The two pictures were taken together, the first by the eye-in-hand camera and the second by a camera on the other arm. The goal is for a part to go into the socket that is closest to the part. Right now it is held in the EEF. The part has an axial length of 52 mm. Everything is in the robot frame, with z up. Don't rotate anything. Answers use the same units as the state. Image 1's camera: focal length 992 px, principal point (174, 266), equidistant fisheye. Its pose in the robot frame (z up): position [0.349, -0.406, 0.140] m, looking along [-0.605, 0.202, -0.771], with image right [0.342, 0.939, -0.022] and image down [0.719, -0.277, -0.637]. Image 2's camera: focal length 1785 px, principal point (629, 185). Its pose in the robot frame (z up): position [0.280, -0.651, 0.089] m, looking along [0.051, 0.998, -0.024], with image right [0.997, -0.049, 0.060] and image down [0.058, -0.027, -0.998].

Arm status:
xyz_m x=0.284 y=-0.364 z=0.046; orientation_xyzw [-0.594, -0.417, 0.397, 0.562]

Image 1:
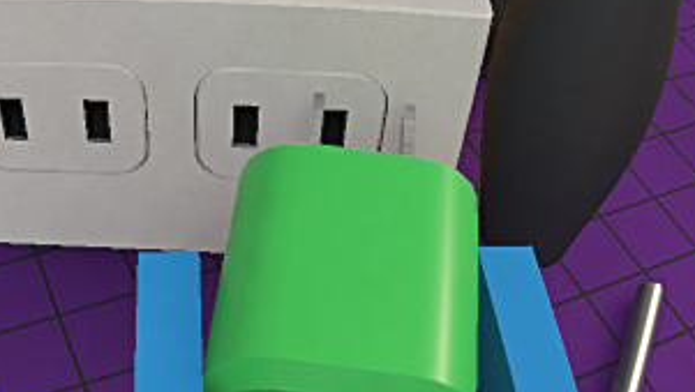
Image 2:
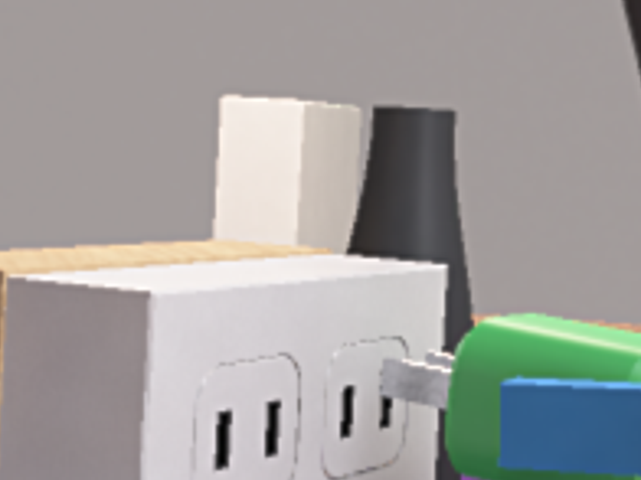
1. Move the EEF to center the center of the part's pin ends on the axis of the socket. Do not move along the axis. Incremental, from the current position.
x=-0.004 y=-0.009 z=-0.005

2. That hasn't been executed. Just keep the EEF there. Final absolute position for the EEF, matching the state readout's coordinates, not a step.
x=0.284 y=-0.364 z=0.046

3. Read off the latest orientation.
[-0.594, -0.417, 0.397, 0.562]
